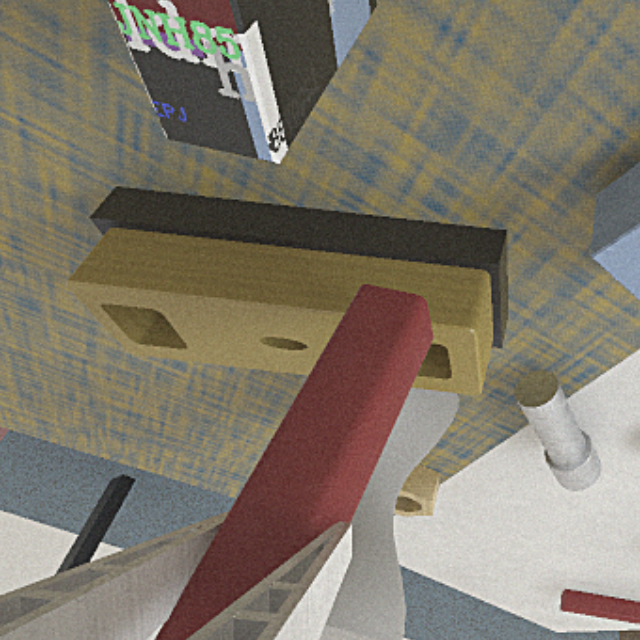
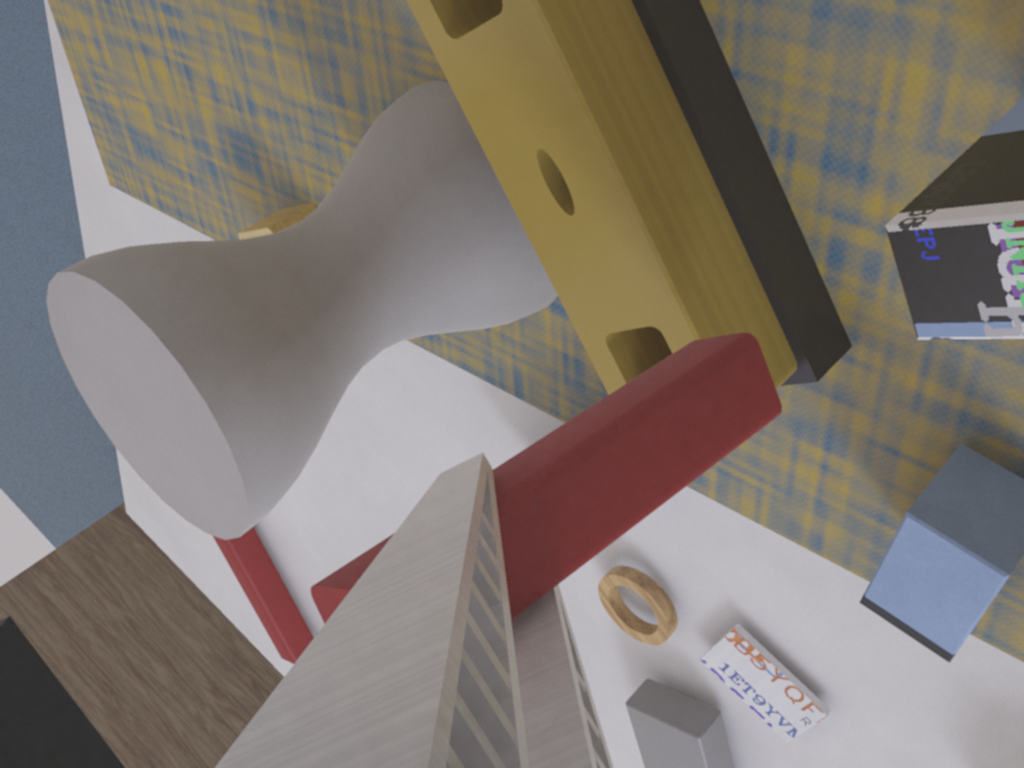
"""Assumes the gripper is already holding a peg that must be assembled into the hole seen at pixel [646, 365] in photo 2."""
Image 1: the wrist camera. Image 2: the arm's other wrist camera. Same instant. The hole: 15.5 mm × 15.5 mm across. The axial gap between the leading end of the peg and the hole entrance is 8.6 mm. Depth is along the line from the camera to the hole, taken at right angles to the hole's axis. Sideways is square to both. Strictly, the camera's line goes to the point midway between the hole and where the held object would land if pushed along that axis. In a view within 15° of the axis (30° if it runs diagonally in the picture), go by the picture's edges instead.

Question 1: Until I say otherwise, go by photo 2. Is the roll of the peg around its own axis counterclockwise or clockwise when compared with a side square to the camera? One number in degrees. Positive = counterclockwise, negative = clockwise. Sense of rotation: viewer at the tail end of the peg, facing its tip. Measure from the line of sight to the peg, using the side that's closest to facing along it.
-21
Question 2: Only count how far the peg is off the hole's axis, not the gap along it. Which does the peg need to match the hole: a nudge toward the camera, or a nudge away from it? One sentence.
It needs a nudge away from the camera.
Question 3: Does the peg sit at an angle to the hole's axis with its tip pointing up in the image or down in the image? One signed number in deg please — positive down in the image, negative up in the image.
6
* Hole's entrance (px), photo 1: (422, 360)
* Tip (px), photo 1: (398, 313)
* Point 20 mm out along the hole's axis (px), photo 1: (403, 421)
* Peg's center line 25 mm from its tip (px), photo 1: (351, 404)
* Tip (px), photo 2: (734, 378)
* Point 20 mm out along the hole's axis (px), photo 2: (581, 421)
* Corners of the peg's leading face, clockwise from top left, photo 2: (684, 341), (754, 330), (786, 416), (715, 422)
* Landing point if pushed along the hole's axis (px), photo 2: (761, 352)
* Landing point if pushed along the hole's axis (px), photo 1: (407, 286)
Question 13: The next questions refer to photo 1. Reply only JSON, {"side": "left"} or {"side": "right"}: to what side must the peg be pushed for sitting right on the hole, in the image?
{"side": "right"}
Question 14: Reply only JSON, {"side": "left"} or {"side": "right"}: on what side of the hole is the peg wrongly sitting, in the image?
{"side": "left"}
